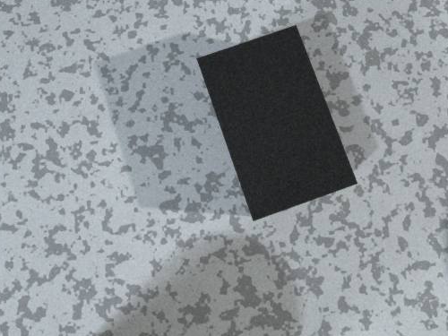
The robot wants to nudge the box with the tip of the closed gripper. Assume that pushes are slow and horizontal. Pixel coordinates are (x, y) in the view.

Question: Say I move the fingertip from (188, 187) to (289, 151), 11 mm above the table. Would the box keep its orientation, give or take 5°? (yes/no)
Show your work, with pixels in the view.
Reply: In the view, it goes mostly right.
The center of mass is at (272, 126).
The push's line passes below the center of mass.
Pushing right, below the center of mass, turns it counterclockwise.
Answer: no
